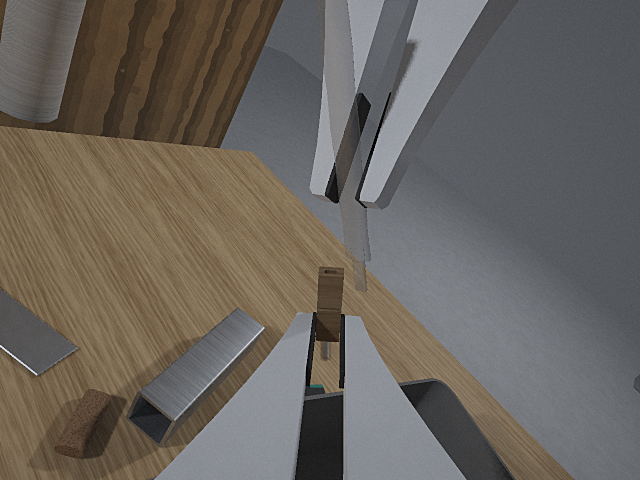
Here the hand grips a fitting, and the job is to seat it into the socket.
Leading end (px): (361, 289)
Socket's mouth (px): (331, 271)
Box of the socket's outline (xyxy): [324, 269, 338, 273]
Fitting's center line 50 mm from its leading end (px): (341, 92)
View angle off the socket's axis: 59 degrees
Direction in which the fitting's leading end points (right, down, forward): [0.13, 0.88, 0.46]
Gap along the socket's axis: 0.4 mm
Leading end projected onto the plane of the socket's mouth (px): (361, 291)
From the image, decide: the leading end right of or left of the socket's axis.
Right
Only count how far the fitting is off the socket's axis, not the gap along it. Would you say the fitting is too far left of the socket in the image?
No
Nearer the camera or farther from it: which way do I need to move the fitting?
Farther from it.
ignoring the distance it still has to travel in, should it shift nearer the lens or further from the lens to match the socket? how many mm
further from the lens, 8.7 mm
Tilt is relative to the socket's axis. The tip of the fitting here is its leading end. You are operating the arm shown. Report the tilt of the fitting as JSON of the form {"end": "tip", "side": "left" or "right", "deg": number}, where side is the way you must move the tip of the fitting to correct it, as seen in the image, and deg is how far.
{"end": "tip", "side": "left", "deg": 10}
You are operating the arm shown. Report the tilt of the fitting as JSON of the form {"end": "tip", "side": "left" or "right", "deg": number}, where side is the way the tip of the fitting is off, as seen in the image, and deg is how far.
{"end": "tip", "side": "right", "deg": 10}
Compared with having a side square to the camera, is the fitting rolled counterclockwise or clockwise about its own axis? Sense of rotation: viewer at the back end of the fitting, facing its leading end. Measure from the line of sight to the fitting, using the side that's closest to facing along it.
Clockwise
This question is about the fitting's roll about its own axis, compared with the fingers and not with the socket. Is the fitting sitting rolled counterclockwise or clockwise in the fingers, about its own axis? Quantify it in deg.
Can't tell exactly from this view: somewhere between 16 degrees clockwise and 19 degrees counterclockwise. A closer look or another angle would help.
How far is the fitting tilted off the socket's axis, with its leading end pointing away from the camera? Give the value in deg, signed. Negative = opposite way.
+1
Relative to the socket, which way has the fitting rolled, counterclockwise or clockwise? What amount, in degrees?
Can't tell exactly from this view: probably between 34 degrees clockwise and 1 degree counterclockwise. I'd look again from closer, or from another side.
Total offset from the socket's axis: 12.1 mm
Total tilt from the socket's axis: 10 degrees
